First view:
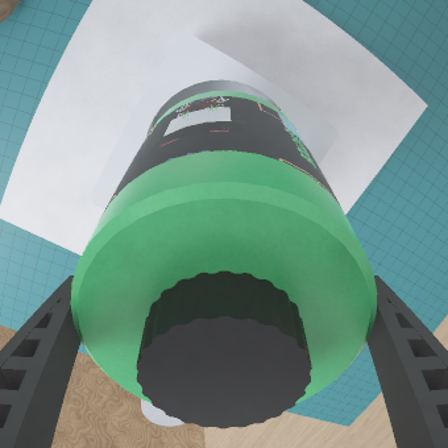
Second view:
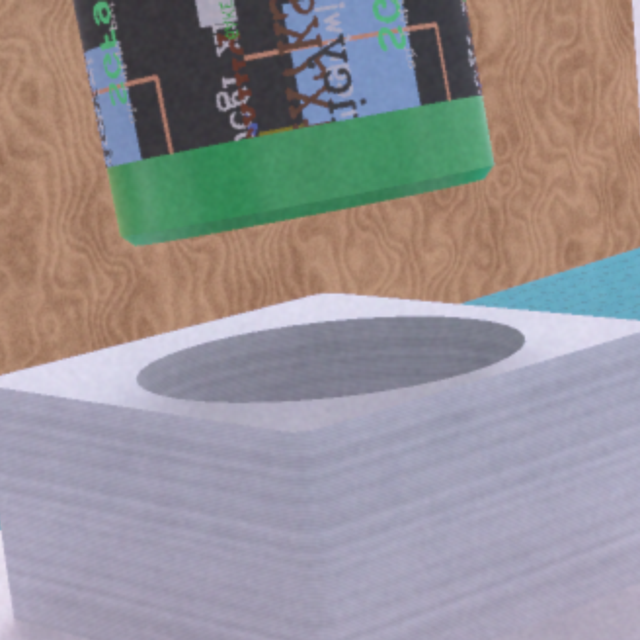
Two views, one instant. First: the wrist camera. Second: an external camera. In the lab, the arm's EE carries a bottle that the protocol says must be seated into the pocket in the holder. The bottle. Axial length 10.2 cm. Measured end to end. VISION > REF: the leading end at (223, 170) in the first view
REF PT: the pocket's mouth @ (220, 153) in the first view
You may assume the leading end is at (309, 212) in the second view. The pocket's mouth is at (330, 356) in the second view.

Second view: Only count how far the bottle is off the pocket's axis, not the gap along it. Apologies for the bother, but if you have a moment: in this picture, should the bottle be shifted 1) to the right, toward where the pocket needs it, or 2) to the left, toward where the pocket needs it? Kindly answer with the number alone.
1
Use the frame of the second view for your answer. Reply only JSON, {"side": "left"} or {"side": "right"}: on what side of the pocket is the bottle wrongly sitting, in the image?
{"side": "left"}
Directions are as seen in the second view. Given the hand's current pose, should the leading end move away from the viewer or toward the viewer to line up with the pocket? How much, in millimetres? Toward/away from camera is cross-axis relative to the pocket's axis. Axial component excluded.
Toward, 0.9 mm
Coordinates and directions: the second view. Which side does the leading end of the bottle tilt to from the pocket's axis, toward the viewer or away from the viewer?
Toward
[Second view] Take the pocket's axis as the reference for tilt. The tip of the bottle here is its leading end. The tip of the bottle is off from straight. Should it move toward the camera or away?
away
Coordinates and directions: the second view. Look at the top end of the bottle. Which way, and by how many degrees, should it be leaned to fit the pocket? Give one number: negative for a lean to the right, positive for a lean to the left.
-4.7°
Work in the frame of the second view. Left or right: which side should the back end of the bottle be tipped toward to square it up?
Right
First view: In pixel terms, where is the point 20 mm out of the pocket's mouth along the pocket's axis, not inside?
(224, 164)
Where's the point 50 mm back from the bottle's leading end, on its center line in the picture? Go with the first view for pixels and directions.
(223, 234)
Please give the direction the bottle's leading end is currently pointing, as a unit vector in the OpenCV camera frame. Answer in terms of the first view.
[0.00, -0.67, 0.74]
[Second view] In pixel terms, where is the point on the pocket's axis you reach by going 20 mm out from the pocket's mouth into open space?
(318, 240)
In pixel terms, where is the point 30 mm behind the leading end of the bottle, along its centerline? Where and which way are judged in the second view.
(275, 32)
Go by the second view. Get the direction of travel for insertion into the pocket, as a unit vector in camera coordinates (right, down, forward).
[0.10, 0.96, 0.27]
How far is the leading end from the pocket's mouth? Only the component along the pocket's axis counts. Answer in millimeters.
24.7 mm
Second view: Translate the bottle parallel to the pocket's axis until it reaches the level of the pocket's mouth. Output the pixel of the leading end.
(324, 356)
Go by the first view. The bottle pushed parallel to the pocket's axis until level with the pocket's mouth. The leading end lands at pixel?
(219, 156)
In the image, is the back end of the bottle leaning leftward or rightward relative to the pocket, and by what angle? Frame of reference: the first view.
Leftward, 5.0°
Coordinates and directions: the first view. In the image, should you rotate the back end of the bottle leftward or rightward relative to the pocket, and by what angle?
Rightward, 5.0°
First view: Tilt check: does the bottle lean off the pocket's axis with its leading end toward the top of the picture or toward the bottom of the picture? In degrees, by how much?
Up, 6.5°
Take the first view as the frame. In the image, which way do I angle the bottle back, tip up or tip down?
Tip down
